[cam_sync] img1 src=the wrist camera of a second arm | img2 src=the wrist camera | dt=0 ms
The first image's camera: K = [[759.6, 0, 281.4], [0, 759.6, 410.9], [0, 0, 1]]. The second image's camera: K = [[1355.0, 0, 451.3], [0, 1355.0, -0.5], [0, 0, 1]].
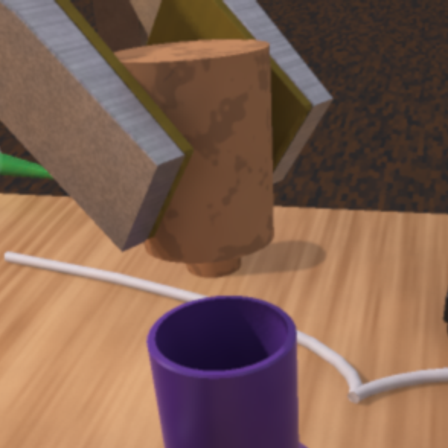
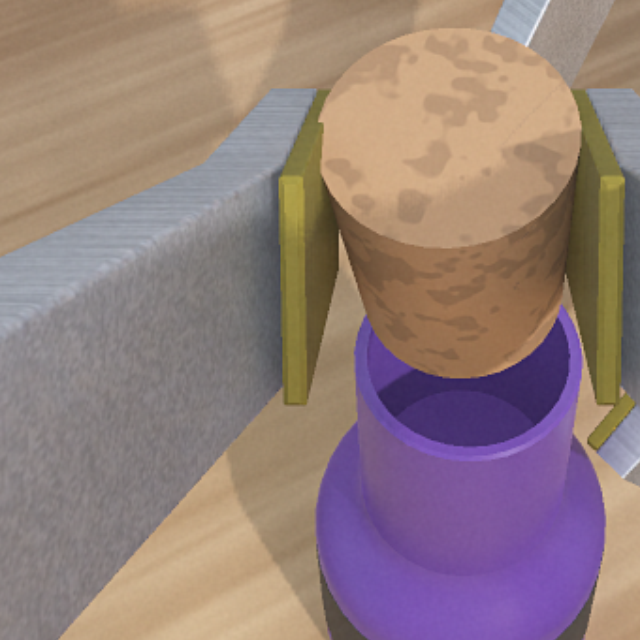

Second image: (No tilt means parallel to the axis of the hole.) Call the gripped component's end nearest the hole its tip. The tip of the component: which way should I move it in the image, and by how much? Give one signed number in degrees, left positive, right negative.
4°
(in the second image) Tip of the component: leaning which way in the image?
Right
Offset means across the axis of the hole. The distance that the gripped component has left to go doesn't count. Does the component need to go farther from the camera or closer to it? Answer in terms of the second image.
Farther from the camera, by 2 mm.
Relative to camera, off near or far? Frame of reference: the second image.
Near
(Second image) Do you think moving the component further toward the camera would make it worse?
Yes
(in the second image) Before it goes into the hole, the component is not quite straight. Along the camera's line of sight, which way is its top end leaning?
Toward the camera
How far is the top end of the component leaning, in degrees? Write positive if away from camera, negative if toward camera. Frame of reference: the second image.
-6°
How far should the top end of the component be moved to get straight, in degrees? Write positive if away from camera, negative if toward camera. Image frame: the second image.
+6°
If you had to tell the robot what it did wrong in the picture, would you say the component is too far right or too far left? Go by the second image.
I'd say it's too far left.
